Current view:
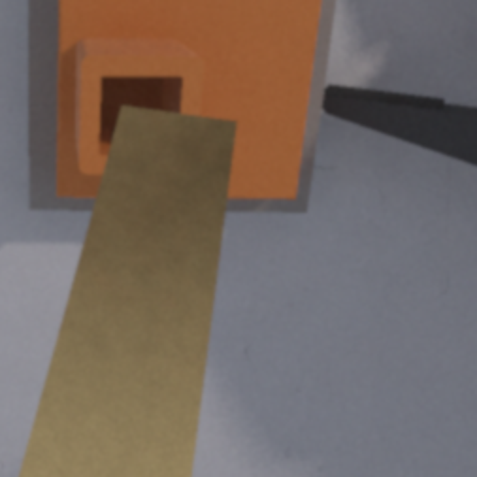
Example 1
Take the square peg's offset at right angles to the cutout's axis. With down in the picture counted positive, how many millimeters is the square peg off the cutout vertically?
-4.2 mm

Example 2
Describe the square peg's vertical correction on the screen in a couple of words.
Move it down

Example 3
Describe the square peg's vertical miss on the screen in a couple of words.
Too far up

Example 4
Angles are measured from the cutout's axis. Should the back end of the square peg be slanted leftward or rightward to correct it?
It should be slanted rightward.

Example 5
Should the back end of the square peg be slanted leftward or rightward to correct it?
It should be slanted rightward.

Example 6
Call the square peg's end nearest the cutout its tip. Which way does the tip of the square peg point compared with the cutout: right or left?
Right

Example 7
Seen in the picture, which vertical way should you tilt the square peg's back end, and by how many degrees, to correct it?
Up, 29°
